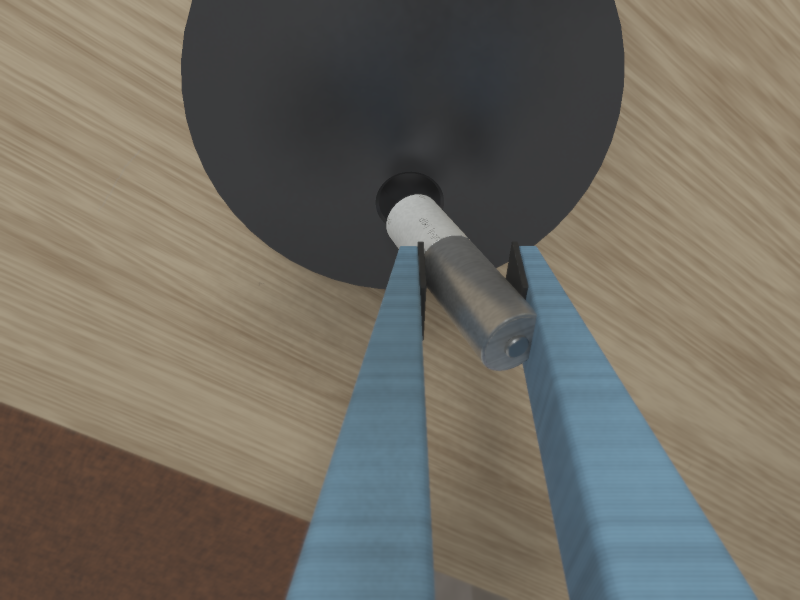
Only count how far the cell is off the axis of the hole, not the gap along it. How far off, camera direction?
2 mm too close to the camera.
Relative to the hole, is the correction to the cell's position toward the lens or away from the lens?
Away from the lens
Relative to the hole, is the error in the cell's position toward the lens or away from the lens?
Toward the lens
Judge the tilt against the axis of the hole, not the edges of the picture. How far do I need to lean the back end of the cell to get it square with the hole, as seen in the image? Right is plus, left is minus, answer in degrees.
-22°
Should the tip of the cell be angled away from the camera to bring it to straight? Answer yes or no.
yes
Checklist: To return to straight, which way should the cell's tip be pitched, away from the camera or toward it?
The tip should be pitched 2° away from the camera.
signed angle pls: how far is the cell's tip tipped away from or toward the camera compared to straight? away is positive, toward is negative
-2°
